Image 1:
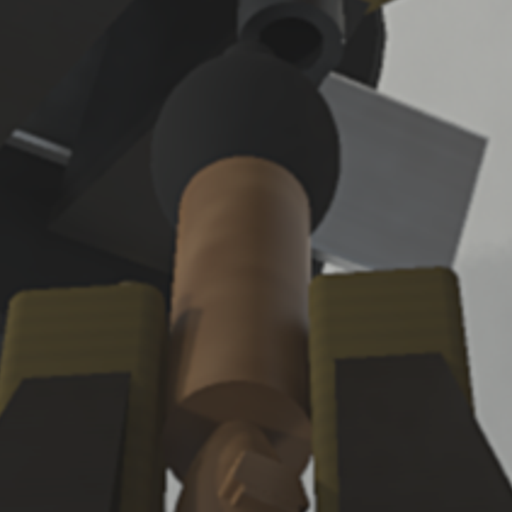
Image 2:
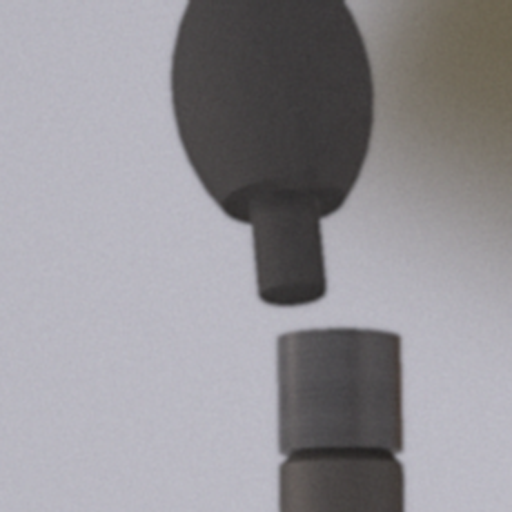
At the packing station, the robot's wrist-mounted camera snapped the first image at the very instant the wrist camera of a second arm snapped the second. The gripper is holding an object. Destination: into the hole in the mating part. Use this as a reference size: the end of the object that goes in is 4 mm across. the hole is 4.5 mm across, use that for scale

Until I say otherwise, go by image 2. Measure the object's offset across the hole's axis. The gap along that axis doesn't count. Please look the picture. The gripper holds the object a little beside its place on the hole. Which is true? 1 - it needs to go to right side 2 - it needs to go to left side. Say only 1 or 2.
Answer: 1
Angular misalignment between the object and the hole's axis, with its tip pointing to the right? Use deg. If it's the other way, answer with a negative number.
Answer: 4.5
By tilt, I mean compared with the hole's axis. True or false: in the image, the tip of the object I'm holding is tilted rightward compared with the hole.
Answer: True
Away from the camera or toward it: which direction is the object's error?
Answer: Toward the camera.
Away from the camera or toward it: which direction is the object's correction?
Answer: Away from the camera.
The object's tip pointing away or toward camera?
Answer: toward
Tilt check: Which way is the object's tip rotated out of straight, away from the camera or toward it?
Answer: The tip is rotated 9.6° toward the camera.
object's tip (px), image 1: (249, 66)
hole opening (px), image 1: (291, 45)
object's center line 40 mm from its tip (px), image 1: (238, 421)
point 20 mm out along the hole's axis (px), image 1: (294, 243)
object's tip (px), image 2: (293, 295)
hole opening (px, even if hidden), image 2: (338, 338)
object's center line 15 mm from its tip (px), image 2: (269, 51)
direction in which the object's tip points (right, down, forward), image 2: [0.12, 0.97, -0.21]
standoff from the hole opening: 2.2 mm
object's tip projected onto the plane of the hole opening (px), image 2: (293, 335)
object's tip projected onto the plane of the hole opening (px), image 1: (249, 46)
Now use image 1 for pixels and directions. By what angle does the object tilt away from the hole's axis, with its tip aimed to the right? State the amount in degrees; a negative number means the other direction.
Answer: 0.4
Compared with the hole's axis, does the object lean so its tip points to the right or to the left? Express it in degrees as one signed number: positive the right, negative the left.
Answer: 0.4
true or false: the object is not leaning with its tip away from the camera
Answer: false
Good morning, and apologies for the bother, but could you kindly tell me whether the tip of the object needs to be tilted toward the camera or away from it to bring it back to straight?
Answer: Toward
